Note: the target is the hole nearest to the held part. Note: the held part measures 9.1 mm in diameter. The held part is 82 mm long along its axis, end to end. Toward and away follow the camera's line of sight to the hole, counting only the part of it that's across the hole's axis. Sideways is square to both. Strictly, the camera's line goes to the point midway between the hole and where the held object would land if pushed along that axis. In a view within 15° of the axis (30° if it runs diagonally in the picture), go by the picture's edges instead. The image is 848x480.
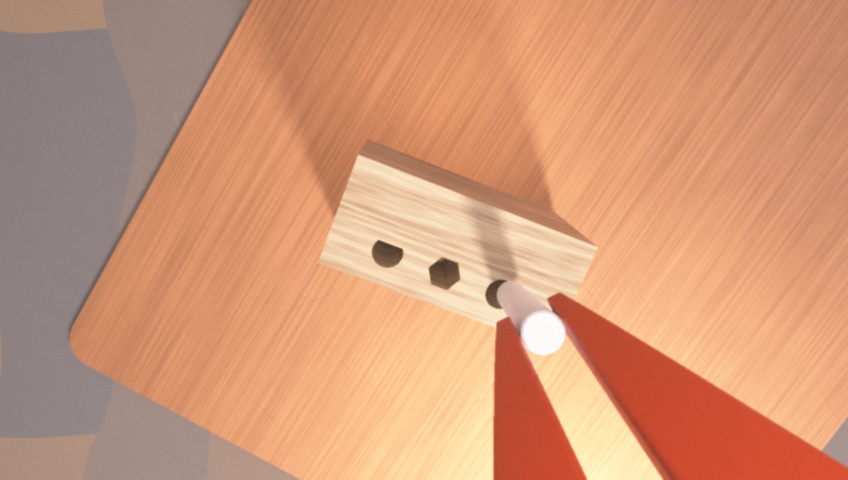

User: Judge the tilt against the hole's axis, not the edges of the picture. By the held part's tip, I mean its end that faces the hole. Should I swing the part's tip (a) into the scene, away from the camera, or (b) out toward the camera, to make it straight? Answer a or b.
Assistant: b

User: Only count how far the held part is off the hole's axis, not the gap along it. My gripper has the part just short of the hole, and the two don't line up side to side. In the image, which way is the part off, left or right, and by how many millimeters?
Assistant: Right, 2.9 mm

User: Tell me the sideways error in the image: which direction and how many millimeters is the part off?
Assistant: Right, 2.9 mm
